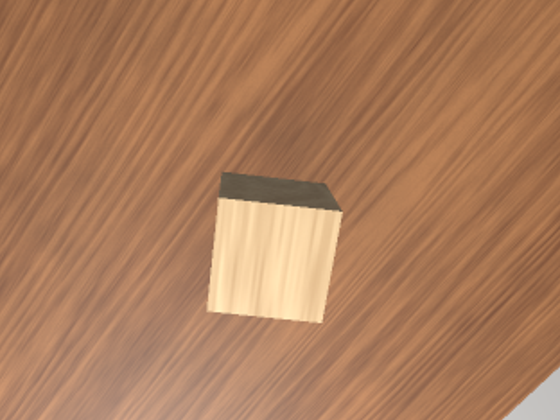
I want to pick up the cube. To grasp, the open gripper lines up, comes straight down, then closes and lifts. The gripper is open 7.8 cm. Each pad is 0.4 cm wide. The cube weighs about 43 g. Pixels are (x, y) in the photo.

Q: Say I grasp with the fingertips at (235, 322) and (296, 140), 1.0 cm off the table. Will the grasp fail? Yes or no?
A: No
